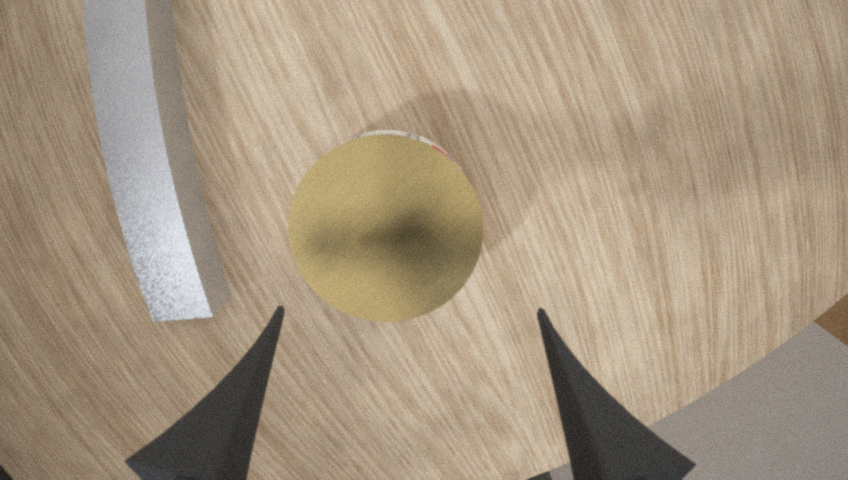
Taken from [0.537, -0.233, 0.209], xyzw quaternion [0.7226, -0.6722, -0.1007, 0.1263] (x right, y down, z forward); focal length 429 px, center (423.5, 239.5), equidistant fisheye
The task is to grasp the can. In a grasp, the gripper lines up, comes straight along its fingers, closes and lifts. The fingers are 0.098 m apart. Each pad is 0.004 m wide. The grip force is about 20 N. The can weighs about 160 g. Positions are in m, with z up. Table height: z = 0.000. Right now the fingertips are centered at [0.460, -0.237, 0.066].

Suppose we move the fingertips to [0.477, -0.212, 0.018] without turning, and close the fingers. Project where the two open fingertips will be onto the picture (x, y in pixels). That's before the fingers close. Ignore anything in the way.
[261, 226] and [465, 228]

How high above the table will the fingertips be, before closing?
0.018 m

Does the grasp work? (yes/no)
no
